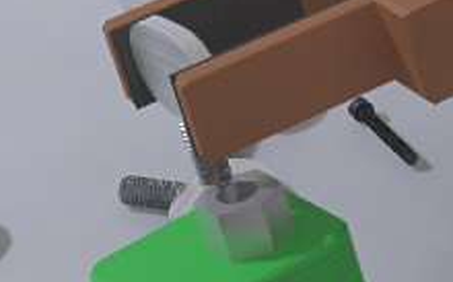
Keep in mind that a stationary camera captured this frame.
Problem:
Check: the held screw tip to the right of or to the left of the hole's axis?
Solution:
Left
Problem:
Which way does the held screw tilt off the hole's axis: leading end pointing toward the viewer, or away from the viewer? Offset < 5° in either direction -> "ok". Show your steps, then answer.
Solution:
If it were straight, the held screw would be seen about 63° from end-on
It's seen about 63° from end-on
Its tail end leans 63 - 63 = 0°
Answer: ok
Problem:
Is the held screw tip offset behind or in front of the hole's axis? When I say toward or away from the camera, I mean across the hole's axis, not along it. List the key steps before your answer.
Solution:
Leading end at x=215, y=180, hole at x=237, y=192
Gap along the axis ≈ 0.2 mm
Pushed straight in, it lands at x=216, y=181
Its miss has a component of 16.4 px away from the viewer
Scale that way ≈ 2.81 px/mm
Offset = 16.4 / 2.81 = 5.8 mm
Answer: Behind
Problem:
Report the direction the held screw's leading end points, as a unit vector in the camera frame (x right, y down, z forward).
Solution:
[0.15, 0.82, 0.55]
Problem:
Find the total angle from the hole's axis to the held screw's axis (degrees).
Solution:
0
